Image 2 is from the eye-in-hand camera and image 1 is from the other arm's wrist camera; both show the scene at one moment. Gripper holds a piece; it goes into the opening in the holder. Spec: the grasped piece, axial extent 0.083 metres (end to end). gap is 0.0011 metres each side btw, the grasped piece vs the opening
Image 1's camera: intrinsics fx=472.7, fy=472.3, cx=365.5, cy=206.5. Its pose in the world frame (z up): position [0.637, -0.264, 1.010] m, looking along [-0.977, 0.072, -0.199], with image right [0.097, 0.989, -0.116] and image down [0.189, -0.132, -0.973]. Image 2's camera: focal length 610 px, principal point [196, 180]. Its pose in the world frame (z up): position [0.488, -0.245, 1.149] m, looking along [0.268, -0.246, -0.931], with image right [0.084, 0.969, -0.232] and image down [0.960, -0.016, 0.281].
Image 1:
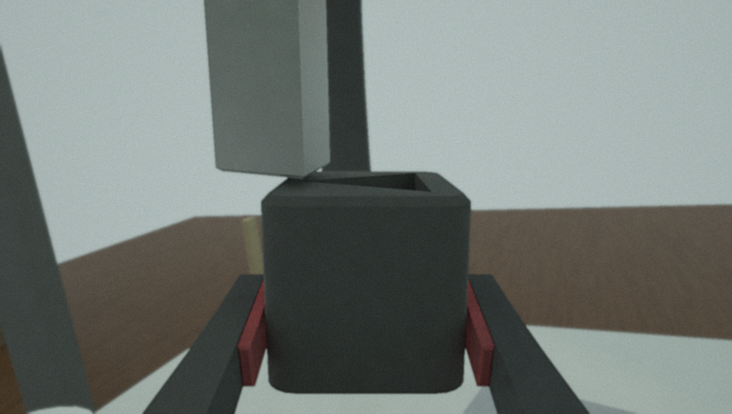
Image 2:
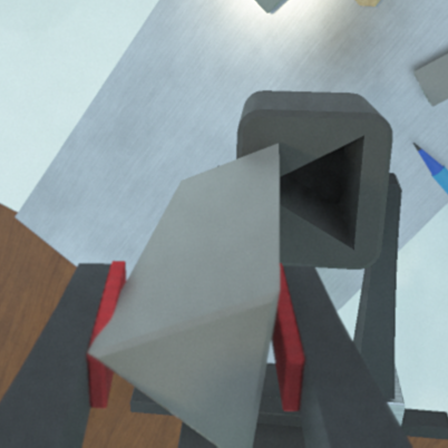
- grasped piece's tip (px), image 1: [283, 171]
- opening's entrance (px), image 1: [381, 181]
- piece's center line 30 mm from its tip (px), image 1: [277, 27]
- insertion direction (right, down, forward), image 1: [0.00, 0.98, 0.19]
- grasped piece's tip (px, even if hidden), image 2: [240, 188]
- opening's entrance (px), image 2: [323, 192]
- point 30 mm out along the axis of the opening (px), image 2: [335, 234]
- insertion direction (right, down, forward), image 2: [0.12, -0.27, 0.95]
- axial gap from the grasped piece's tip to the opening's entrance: 2.0 mm
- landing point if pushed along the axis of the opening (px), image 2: [241, 186]
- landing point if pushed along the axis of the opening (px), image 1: [284, 180]

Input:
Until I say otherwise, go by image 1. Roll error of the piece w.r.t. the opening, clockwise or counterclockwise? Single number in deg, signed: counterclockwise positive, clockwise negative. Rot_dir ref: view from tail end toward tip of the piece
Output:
-6

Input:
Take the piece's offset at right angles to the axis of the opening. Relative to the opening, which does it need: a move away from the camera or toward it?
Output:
toward

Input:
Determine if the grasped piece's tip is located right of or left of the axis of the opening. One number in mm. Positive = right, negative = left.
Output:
-21.3

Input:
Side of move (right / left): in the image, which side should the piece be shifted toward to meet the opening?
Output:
Right
